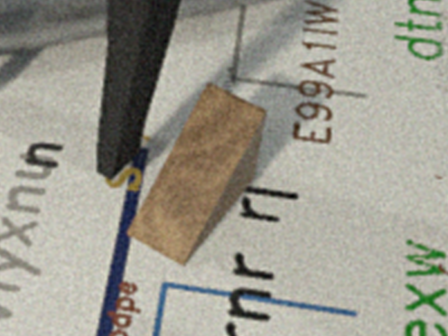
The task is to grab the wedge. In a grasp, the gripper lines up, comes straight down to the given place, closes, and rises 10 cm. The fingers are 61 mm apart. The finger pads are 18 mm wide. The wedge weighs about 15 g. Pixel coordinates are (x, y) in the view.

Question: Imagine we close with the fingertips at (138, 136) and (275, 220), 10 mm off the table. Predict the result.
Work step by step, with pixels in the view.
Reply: Way in: clear.
The fingers overlap it by 24 mm from their tips.
Width at the pads: 24 mm
Once gripped, the pads press on it head-on.
Weight: about 15 g
Center of mass: (205, 172), 1 mm horizontally from the middle of where it's gripped
The pads can hold that.
Answer: It's held firmly, and lifts cleanly.
